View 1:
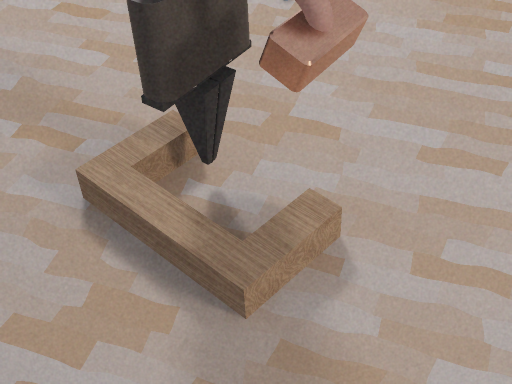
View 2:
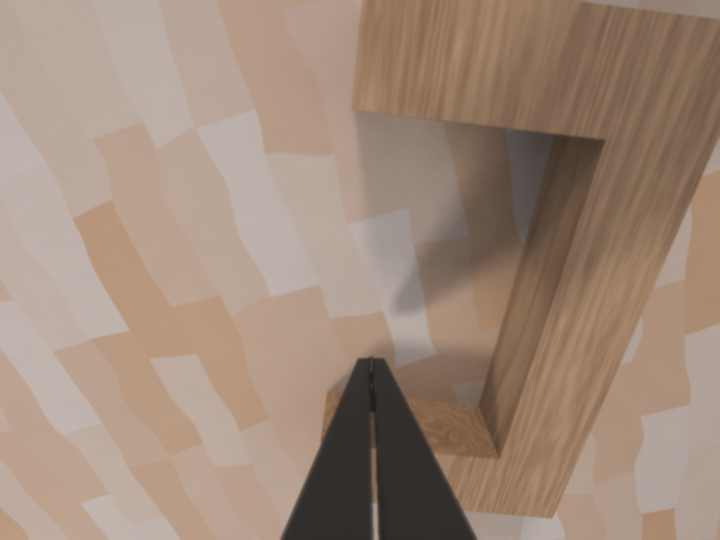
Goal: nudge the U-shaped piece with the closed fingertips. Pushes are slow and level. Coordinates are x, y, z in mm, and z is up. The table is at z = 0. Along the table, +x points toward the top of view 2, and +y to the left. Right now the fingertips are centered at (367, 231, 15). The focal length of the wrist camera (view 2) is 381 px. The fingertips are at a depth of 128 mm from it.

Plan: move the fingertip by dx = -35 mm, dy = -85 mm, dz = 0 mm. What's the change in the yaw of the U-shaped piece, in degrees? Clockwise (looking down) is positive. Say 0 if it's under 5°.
-24

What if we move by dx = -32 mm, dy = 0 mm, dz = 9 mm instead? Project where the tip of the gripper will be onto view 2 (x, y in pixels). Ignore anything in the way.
(370, 457)

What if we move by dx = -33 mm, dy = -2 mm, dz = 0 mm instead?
(375, 438)
